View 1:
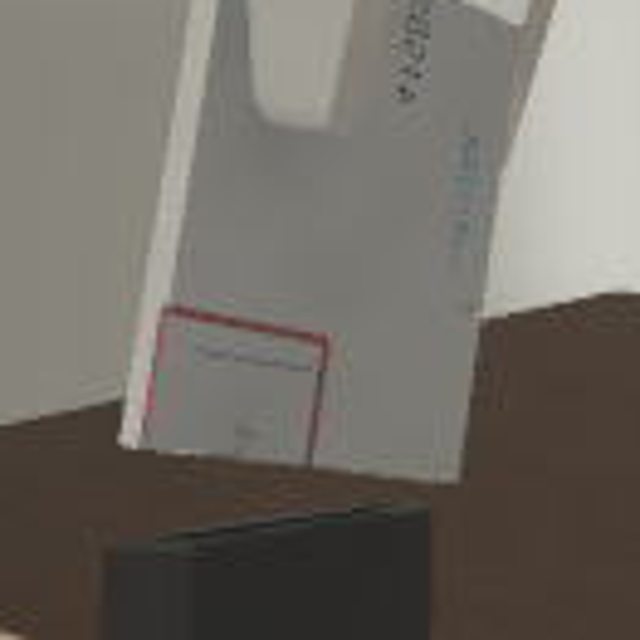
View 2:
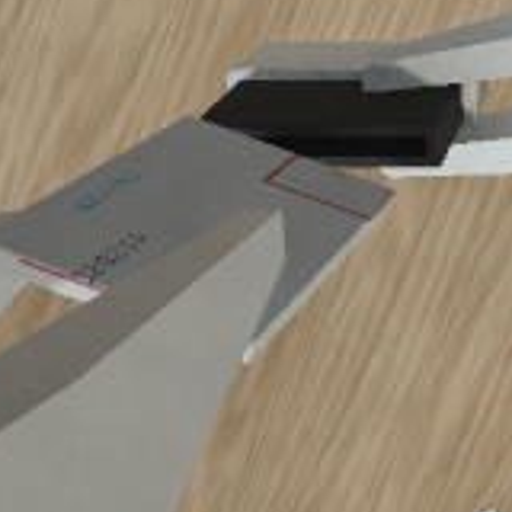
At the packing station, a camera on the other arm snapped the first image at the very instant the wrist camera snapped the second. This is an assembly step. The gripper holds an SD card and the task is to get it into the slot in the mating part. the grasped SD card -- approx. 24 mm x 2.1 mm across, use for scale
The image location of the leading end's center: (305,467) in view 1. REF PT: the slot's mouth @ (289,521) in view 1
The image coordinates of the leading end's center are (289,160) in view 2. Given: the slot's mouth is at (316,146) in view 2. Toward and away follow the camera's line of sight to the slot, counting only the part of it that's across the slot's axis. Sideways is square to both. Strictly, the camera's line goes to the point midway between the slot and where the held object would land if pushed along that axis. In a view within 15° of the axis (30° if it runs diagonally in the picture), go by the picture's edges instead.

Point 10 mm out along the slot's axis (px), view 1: (292,354)
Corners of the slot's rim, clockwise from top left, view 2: (204,136), (426,135), (427,157), (208,158)
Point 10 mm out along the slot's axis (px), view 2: (286,187)
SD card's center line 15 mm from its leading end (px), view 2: (219,216)
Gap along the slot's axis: 3 mm
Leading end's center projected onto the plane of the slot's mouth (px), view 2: (299,148)
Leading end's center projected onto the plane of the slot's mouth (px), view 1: (304,518)

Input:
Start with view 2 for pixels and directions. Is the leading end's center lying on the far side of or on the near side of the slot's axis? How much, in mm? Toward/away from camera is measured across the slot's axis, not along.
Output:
1 mm to the far side

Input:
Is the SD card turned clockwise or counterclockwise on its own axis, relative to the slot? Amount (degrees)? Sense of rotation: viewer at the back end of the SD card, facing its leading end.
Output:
19 degrees clockwise

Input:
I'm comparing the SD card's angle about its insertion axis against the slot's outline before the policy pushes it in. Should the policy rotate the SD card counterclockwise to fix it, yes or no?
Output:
Yes.

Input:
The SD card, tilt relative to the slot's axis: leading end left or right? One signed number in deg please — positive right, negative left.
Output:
+8

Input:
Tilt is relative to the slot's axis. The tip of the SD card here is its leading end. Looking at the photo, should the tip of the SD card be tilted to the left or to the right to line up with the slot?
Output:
To the left.

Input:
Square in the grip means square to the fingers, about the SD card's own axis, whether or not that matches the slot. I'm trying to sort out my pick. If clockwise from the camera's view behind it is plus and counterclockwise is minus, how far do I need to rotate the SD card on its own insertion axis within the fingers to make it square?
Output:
-19°
